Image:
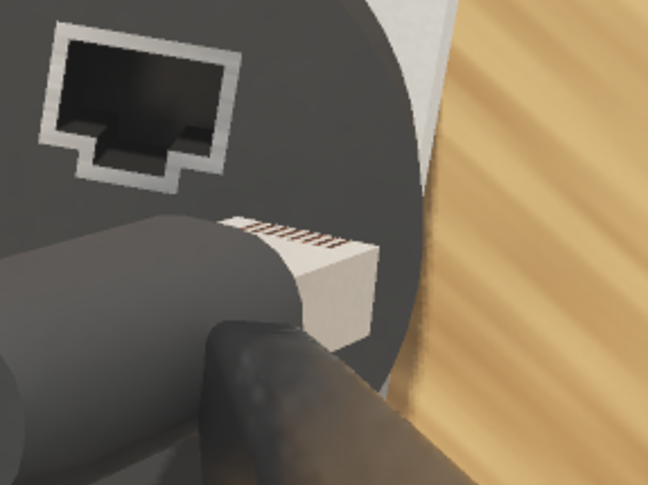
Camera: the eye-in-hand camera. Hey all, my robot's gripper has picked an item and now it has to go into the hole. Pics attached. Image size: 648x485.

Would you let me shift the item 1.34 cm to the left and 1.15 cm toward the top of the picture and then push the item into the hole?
No. Swing the item's back end 24.1° to the right, pivoting on its leading end. Turn it 3.3° clockwise, as seen from its back end. Then make that move, and slide it straight in.
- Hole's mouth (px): (139, 98)
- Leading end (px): (304, 274)
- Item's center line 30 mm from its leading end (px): (85, 354)
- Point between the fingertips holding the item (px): (32, 363)
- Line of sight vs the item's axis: 28.2°
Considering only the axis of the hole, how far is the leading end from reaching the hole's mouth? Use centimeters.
Hard to tell when looking along the axis: probably 0.20 to 1.90 cm. A look from the side would help.
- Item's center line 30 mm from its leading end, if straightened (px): (284, 376)
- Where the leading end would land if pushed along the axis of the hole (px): (309, 244)
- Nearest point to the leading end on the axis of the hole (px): (121, 117)
